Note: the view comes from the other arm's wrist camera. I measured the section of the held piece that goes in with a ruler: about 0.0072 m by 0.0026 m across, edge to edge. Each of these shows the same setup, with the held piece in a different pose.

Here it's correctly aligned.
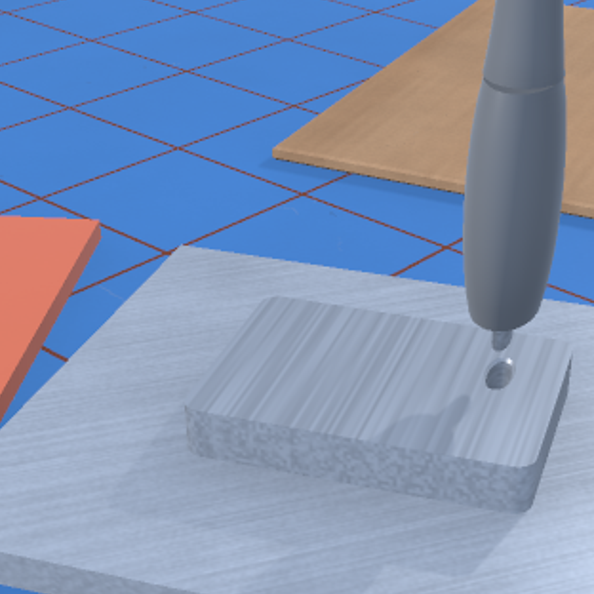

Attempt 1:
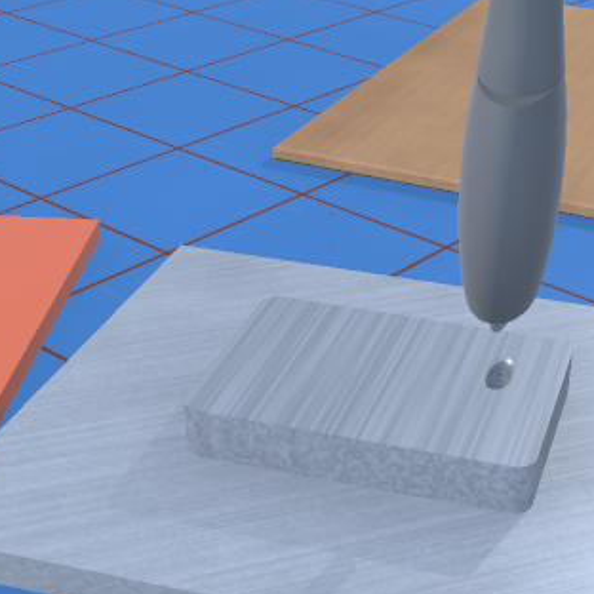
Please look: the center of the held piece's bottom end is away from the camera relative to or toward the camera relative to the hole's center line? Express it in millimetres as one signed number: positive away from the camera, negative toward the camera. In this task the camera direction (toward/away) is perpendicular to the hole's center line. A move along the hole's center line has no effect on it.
-3
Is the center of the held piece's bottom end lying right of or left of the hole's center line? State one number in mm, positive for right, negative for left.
-1
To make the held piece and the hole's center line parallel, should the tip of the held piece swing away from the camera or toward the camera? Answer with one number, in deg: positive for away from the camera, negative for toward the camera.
-13
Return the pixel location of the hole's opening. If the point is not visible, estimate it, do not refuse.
[499, 373]

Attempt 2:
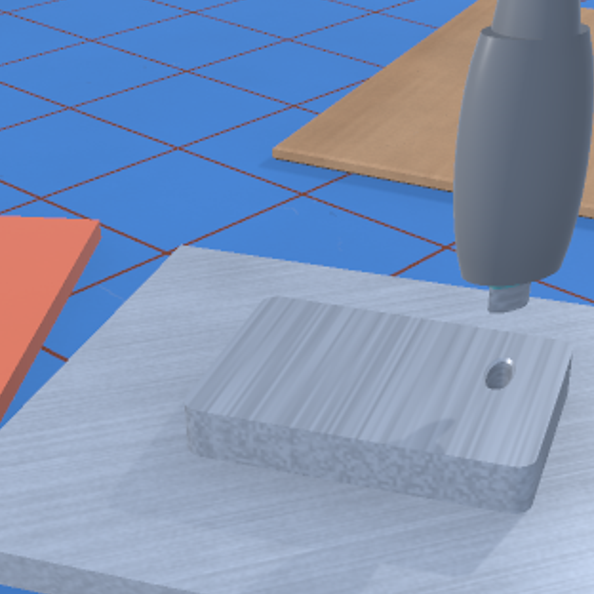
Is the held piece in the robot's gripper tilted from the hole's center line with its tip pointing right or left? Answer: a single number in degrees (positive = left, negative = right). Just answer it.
+1
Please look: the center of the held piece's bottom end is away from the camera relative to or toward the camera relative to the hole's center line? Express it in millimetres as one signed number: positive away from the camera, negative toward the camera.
+2
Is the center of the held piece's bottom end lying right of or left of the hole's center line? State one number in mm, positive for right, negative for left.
0
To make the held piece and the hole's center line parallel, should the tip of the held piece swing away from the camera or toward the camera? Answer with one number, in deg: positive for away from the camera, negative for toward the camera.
+4
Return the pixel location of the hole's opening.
[499, 373]

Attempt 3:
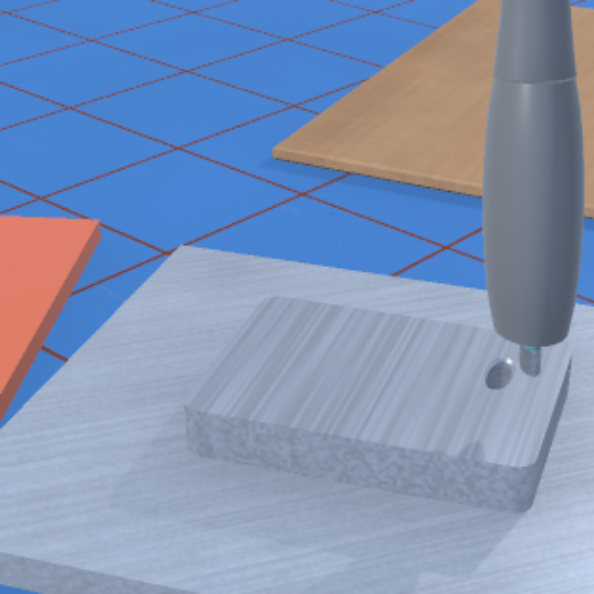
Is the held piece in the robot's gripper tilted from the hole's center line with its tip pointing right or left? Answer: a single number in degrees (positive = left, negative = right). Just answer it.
-4
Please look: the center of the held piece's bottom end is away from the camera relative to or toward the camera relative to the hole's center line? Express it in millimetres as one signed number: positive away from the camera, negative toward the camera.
-9
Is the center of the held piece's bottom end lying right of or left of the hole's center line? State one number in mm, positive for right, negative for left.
+4
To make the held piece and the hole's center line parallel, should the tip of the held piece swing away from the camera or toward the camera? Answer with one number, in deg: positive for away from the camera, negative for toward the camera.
+11
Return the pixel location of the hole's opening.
[499, 373]

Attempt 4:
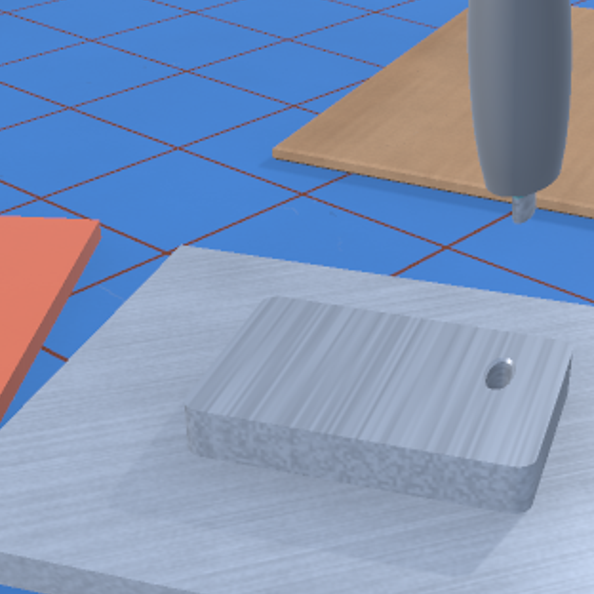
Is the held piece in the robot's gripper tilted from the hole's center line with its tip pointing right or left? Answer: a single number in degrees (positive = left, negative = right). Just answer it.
-6
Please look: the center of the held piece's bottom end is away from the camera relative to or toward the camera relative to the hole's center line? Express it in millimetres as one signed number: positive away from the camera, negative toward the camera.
+7
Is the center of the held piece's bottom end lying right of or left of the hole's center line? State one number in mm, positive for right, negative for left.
+2
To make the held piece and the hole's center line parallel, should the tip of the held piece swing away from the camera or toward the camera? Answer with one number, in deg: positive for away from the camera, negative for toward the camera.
+1
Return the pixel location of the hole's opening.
[499, 373]

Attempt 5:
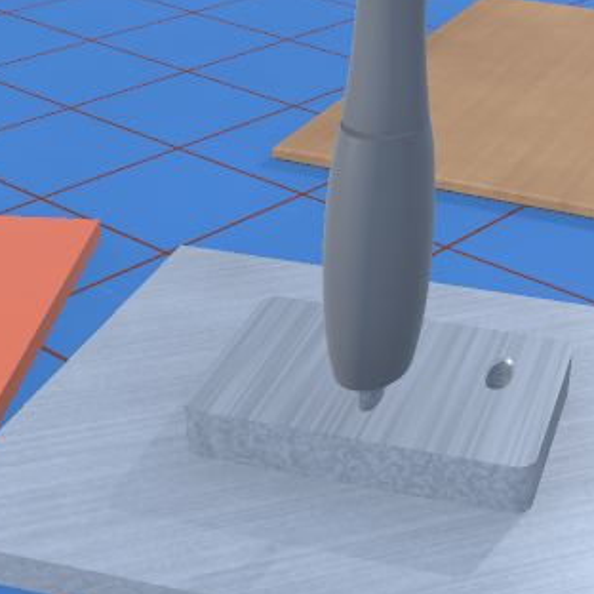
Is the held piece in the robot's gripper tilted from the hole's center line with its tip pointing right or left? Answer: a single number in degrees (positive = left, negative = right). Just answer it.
+2
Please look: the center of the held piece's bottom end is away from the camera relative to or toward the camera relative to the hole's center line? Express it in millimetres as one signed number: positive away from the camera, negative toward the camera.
-15
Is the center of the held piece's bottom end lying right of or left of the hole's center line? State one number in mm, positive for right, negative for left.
-17
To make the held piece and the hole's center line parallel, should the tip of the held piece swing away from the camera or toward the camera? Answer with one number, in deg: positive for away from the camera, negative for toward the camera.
+2
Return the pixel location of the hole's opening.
[499, 373]

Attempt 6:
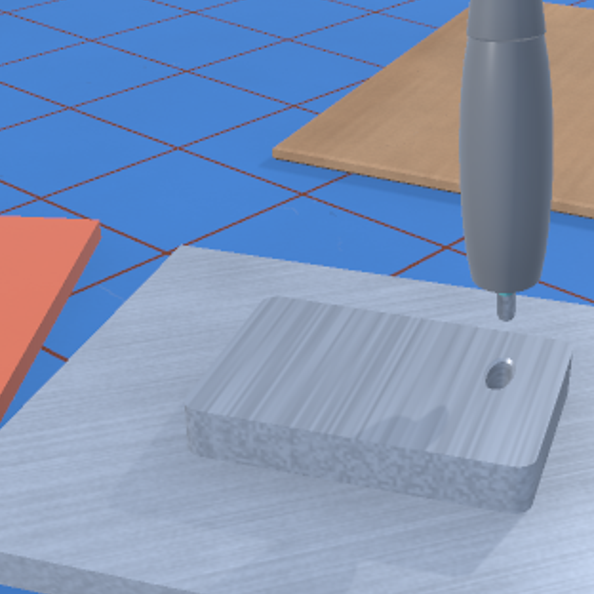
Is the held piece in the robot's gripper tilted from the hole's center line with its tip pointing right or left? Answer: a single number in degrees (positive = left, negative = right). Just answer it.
-4
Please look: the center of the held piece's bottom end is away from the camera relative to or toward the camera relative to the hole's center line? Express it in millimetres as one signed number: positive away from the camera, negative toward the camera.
+2
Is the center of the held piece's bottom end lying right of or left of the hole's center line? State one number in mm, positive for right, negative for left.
0
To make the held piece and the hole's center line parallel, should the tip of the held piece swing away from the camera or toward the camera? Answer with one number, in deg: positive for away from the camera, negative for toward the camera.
+8
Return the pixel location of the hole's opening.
[499, 373]

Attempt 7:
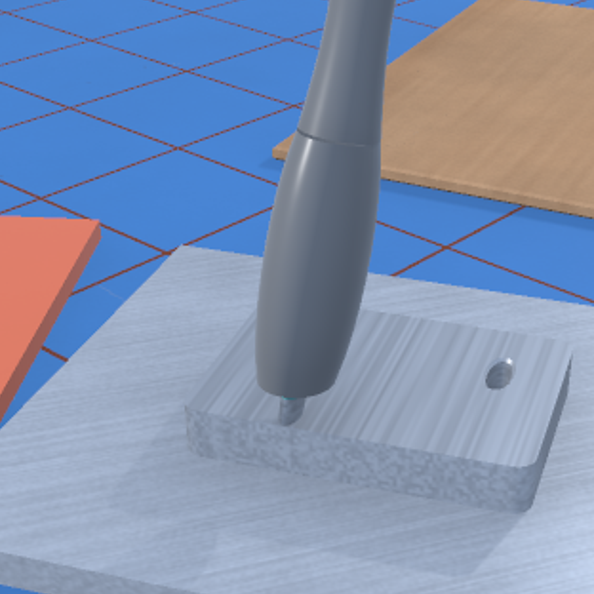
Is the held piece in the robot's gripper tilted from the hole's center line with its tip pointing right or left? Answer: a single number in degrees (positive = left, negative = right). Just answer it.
+9
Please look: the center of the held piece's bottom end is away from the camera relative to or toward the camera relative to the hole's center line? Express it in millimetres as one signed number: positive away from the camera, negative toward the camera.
-14
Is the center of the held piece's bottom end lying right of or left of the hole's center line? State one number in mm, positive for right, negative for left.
-28
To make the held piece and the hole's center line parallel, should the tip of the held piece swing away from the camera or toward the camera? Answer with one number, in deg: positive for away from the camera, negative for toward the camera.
+11
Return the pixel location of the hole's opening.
[499, 373]
